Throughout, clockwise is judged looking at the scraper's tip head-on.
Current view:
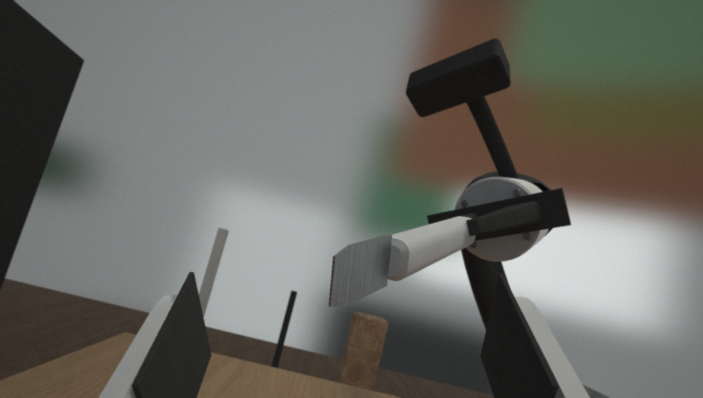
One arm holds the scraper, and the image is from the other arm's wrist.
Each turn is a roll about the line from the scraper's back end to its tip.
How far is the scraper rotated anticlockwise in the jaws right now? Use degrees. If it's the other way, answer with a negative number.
-19.8
